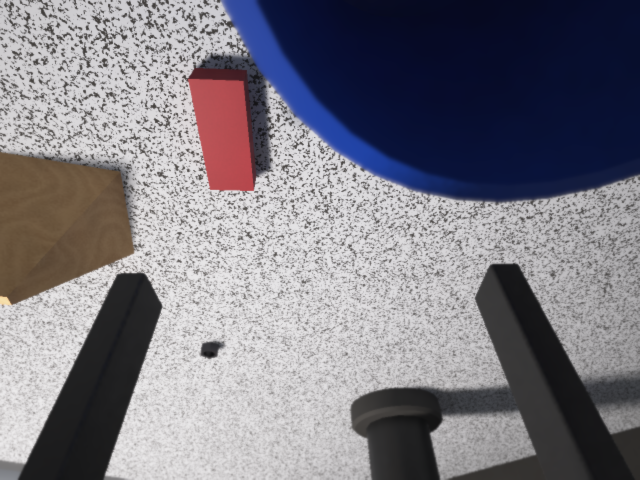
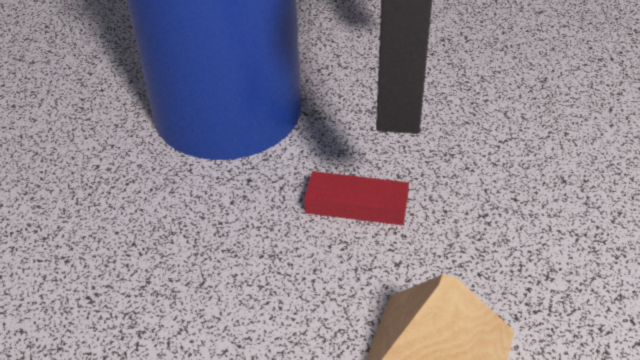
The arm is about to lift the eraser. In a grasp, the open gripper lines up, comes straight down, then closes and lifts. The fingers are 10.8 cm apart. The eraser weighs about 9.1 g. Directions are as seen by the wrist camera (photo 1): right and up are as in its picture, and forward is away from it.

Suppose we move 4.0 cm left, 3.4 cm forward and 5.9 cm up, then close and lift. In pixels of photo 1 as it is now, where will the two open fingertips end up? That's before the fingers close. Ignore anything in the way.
(97, 140) and (352, 134)

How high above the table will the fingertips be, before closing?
0.8 cm

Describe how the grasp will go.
It's held firmly, and lifts cleanly.
